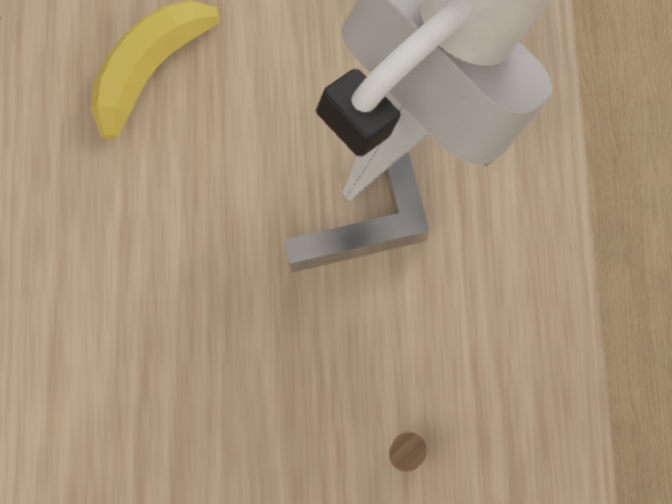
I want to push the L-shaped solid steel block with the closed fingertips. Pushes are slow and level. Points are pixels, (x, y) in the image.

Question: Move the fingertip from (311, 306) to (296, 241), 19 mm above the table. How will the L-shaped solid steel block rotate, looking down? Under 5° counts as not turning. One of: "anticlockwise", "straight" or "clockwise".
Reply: clockwise
